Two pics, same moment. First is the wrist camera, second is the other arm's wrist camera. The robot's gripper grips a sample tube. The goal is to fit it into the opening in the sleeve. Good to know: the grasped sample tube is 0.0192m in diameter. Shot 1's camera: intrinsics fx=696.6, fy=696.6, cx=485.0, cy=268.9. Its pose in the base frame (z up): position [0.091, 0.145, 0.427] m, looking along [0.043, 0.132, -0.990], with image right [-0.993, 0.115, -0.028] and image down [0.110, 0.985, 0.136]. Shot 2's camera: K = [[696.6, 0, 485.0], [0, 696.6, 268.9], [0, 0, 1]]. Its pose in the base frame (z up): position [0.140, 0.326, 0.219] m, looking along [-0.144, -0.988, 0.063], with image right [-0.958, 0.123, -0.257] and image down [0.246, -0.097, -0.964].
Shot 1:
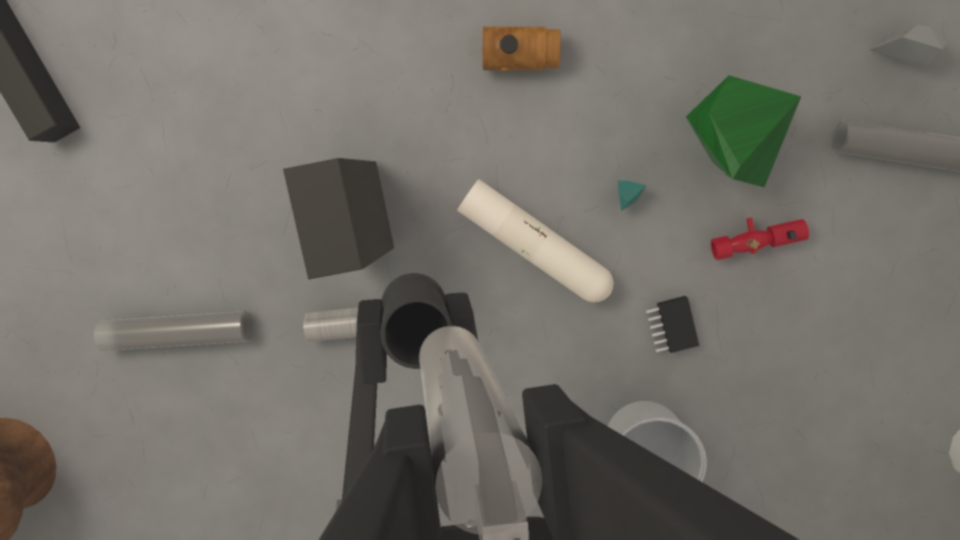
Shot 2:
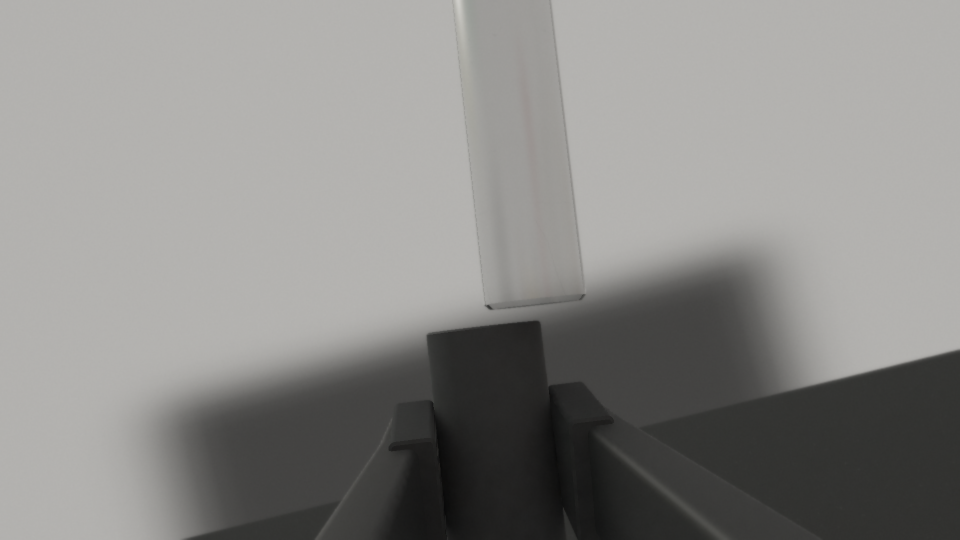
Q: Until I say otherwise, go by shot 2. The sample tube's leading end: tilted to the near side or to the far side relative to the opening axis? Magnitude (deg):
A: far side, 1°

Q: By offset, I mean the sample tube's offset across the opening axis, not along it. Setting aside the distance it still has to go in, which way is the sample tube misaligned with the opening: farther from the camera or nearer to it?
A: Nearer
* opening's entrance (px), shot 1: (417, 333)
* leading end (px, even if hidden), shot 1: (450, 356)
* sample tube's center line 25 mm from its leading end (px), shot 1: (457, 379)
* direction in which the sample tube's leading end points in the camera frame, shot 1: [-0.12, -0.13, 0.98]
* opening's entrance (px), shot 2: (483, 326)
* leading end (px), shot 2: (535, 305)
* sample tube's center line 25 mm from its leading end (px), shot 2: (520, 173)
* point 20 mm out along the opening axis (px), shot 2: (471, 226)
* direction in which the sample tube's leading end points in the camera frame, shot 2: [0.11, 0.99, -0.07]
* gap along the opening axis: 2.8 mm
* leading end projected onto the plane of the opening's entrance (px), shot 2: (537, 320)
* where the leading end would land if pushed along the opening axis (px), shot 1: (449, 354)
